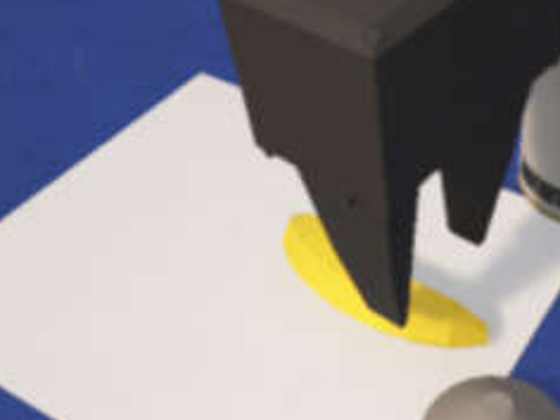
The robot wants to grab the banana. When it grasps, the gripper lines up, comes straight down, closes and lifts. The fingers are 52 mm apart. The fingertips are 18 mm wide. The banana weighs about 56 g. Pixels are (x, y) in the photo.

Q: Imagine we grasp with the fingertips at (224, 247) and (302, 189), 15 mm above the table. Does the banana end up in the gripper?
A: No
